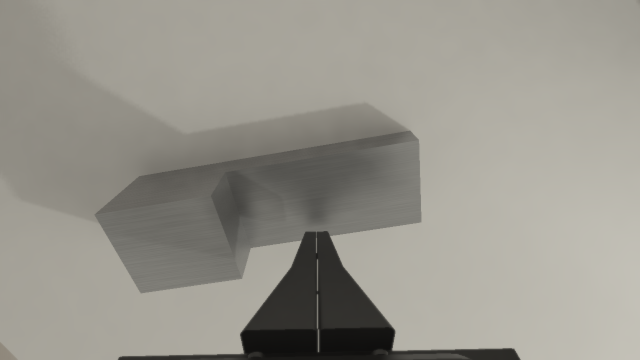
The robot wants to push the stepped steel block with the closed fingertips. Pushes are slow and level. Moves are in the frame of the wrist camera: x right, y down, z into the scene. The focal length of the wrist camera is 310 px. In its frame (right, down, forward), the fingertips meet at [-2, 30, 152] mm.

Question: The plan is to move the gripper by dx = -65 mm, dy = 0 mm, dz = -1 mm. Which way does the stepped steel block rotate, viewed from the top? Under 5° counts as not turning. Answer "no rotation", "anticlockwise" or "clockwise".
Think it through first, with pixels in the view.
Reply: The push goes from [316, 240] to [183, 241].
In the view, it goes mostly left.
The center of mass is at [247, 210]. Projected to the push's height, it's at [241, 224].
The push's line passes below the center of mass.
Pushing left, below the center of mass, turns it clockwise.
Answer: clockwise

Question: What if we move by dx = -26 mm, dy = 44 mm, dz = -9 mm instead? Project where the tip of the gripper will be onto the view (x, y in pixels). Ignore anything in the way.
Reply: [261, 341]

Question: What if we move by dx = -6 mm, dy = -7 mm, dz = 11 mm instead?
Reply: [304, 223]

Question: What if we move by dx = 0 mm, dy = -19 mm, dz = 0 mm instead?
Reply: [316, 201]

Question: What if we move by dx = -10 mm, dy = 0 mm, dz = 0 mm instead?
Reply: [295, 240]

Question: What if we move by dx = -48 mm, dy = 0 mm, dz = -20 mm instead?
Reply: [203, 250]

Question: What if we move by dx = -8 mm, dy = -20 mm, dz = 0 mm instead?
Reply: [301, 199]
